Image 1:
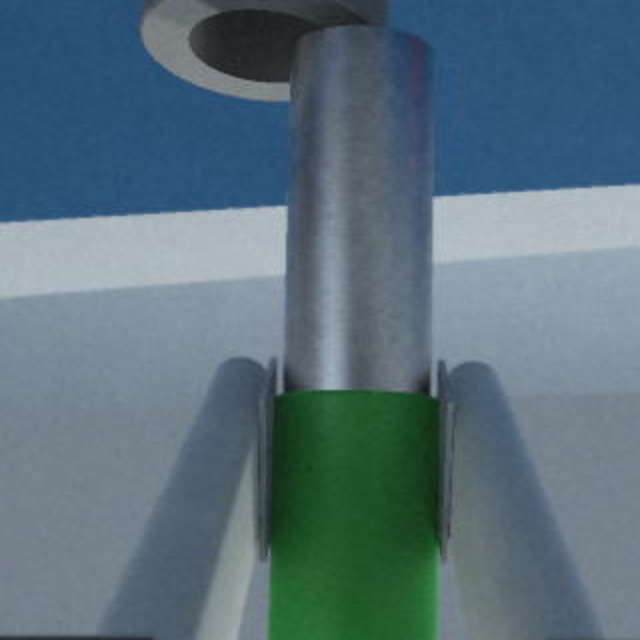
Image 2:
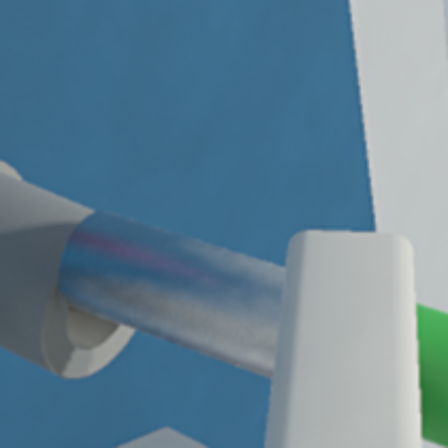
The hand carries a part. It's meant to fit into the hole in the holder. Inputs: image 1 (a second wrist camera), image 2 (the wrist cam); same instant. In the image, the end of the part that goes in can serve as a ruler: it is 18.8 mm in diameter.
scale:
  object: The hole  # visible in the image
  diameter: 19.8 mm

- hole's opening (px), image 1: [264, 48]
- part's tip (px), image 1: [363, 55]
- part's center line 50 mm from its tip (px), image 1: [356, 438]
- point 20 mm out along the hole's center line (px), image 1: [256, 192]
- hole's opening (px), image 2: [102, 303]
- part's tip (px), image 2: [91, 259]
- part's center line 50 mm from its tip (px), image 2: [337, 342]
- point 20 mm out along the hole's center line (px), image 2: [185, 341]
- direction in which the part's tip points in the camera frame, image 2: [-0.91, -0.29, 0.29]
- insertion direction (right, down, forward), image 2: [-0.87, -0.36, 0.33]
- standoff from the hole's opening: 1 mm
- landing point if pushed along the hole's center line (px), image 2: [86, 257]
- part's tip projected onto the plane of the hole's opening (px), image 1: [363, 47]

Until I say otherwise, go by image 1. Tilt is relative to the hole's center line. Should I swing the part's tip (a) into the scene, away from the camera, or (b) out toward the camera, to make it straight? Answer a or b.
a

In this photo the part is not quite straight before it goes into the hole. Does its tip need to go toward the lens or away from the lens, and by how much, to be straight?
Away from the lens, 5°

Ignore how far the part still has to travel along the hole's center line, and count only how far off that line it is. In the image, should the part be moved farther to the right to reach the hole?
No

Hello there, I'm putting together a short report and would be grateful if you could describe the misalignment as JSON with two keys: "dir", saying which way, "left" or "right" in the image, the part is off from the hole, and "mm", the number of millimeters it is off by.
{"dir": "right", "mm": 13}

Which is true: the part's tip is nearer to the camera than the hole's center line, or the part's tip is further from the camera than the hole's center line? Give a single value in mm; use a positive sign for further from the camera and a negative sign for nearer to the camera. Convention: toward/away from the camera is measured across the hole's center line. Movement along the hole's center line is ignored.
-2

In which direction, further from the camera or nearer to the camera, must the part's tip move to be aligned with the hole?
further

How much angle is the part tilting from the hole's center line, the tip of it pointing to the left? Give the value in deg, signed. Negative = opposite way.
+1
